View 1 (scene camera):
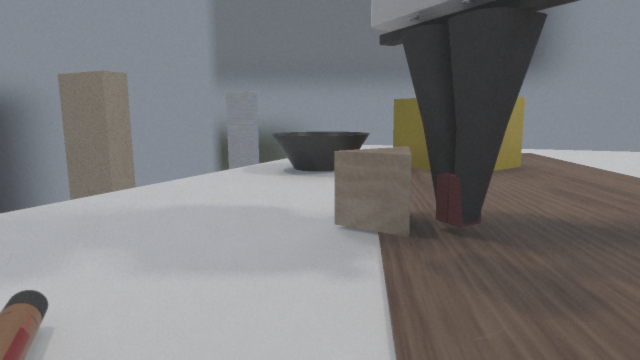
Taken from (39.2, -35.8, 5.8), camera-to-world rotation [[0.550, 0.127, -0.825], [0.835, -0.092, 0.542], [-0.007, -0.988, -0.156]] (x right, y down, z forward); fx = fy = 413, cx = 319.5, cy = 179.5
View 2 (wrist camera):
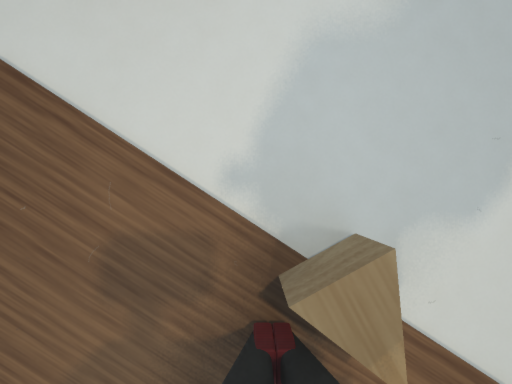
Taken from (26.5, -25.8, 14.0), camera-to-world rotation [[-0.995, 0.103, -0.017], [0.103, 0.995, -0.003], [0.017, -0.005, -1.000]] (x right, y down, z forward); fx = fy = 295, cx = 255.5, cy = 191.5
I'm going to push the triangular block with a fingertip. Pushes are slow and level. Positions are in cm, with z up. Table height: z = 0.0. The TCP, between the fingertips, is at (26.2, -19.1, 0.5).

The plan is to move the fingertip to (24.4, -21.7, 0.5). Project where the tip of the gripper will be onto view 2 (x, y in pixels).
(304, 277)

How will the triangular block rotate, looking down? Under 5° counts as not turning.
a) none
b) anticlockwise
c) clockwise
c
